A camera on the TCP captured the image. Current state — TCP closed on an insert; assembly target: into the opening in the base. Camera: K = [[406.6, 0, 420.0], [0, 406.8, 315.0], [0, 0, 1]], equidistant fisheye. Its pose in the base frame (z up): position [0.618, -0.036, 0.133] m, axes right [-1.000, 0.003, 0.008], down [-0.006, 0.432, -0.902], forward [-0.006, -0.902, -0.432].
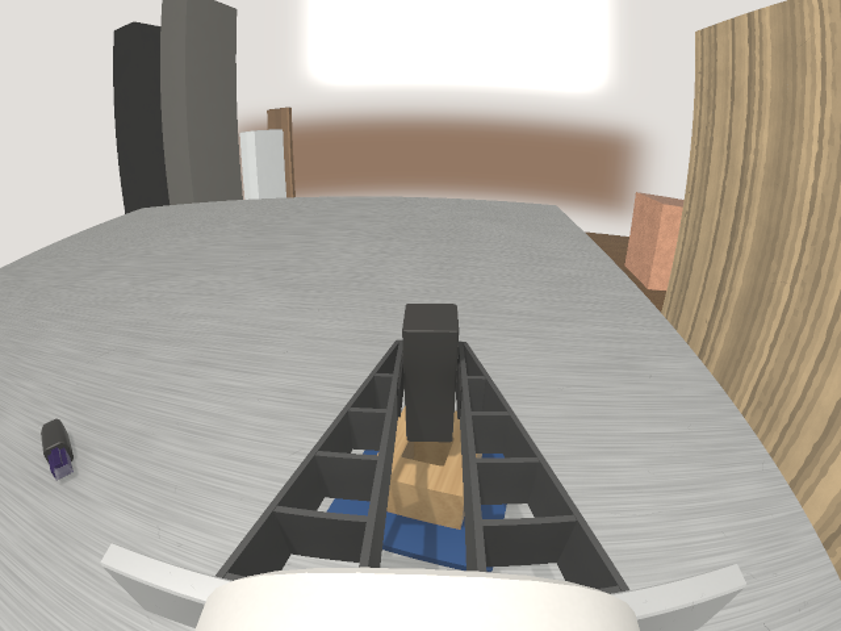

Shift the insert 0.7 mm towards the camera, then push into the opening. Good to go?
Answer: Not yet. Swing the insert's top 5.0° away from the camera, pivoting on its tip. Turn it 15.3° clockwise, as seen from its top. Then make that move, and push it straight in.
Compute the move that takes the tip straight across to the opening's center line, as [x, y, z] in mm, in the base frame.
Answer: [0.3, 0.7, 0.0]
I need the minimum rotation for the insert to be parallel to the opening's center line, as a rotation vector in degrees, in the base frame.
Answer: [5, -1, 0]
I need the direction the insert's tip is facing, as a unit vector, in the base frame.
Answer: [-0.01, -0.09, -1.00]
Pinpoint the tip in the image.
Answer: [429, 426]
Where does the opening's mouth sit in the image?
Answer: [428, 447]
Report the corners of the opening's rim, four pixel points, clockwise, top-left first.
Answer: [414, 429], [454, 437], [443, 466], [400, 456]
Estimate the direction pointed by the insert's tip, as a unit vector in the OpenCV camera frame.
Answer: [0.01, 0.86, 0.51]
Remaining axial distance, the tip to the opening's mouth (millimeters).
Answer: 10.6 mm
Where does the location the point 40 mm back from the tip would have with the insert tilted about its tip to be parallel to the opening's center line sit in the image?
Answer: [432, 334]
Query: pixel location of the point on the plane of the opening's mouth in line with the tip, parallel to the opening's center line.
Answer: [429, 446]
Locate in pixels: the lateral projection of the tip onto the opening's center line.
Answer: [429, 427]
